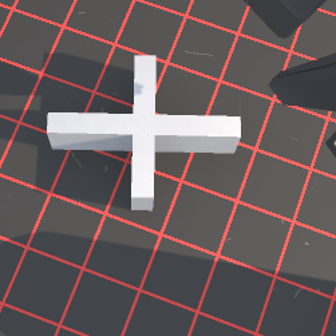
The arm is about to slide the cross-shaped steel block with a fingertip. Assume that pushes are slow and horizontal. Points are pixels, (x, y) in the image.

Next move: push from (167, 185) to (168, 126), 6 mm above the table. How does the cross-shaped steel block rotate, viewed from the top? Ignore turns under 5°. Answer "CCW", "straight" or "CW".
CCW
